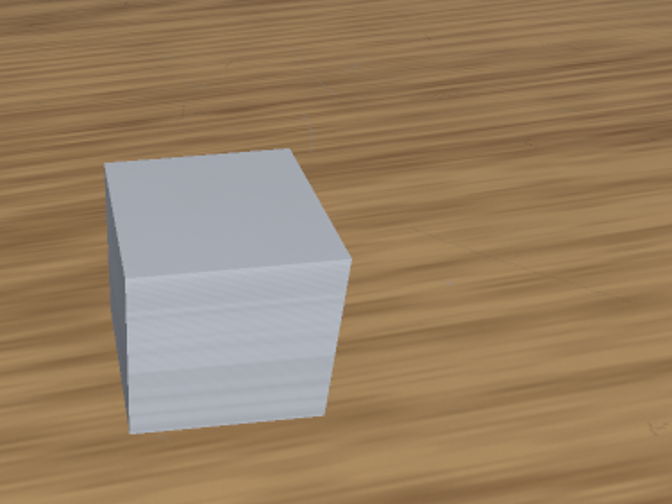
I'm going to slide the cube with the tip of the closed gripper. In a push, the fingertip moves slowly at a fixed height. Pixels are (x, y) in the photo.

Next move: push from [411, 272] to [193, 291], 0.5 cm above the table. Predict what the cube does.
It slides, and turns counterclockwise by about 30° (seen from above).
